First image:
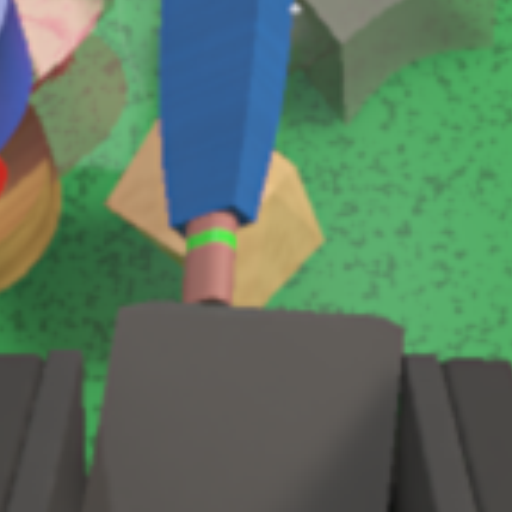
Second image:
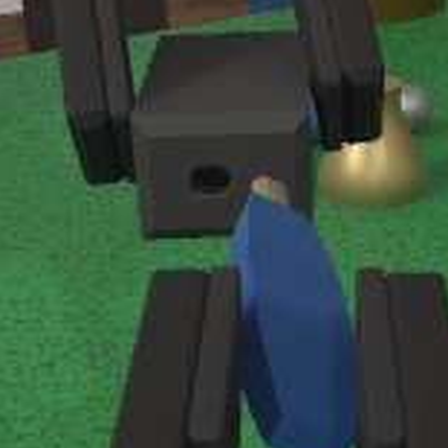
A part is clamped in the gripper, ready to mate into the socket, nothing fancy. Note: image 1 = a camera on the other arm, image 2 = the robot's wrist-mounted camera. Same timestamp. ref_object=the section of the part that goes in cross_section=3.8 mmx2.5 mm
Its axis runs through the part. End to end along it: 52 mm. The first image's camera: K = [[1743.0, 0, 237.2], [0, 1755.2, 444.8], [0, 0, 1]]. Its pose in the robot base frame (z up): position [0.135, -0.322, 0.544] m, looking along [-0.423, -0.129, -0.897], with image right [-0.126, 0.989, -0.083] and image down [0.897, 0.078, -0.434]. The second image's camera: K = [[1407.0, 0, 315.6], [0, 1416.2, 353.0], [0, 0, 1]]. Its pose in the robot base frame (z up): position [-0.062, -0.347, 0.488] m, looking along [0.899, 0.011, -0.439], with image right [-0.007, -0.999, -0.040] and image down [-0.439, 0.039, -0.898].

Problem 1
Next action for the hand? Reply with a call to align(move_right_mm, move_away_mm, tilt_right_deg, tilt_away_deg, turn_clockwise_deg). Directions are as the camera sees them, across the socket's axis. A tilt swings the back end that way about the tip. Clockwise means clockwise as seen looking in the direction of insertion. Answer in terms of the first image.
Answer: align(6.0, -1.2, 4, -1, -29)
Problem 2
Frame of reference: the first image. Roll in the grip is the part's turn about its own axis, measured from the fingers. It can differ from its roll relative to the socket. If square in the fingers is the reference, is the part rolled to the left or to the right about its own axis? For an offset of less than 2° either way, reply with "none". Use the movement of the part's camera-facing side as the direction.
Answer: left
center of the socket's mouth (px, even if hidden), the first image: (289, 346)
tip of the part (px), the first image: (206, 309)
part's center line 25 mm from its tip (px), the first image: (225, 24)
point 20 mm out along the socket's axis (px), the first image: (320, 108)
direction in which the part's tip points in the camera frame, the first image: [-0.05, 0.90, -0.44]
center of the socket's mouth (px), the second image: (210, 181)
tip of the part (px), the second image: (268, 190)
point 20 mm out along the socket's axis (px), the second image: (197, 254)
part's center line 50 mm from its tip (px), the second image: (307, 431)
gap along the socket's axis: 3 mm
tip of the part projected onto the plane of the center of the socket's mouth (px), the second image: (269, 181)
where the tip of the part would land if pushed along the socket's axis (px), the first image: (201, 342)
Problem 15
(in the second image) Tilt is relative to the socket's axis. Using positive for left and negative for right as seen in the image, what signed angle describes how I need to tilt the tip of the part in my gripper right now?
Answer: -4°
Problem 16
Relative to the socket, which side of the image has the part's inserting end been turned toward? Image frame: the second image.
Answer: Left
